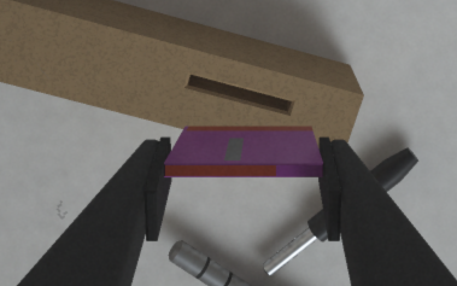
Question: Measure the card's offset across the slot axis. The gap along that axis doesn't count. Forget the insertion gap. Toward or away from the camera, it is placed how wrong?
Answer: Too much toward the camera
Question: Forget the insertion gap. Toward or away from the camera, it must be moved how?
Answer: Away from the camera
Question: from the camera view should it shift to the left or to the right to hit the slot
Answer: to the left
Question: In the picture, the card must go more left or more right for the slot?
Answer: More left
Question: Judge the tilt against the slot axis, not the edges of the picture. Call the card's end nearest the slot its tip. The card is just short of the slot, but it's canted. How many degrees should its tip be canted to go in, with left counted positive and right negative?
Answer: +2°
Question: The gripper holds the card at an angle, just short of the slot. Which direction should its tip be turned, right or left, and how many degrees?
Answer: Left, 2 degrees
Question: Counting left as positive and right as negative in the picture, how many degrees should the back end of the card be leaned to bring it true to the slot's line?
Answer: -2°
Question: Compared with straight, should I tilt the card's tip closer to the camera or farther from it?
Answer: Closer to the camera.
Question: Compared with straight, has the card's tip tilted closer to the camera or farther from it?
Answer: Farther from the camera.
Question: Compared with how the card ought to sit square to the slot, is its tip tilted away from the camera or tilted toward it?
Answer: Away from the camera
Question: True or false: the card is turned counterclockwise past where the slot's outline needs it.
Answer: True
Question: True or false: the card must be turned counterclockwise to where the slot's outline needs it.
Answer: False
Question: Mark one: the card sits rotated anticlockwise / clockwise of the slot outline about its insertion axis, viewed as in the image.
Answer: anticlockwise
